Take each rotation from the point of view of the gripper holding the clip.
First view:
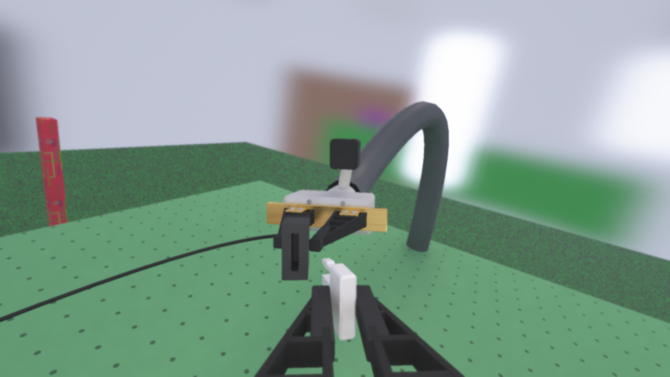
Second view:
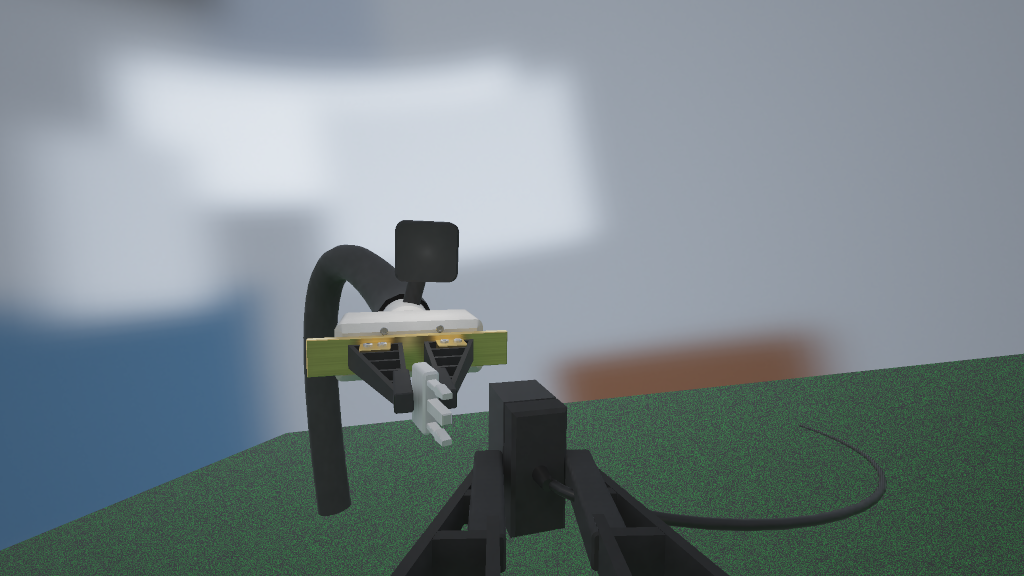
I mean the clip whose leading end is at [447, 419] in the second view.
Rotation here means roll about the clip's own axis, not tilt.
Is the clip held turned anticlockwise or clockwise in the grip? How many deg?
0°
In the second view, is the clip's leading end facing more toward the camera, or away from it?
toward
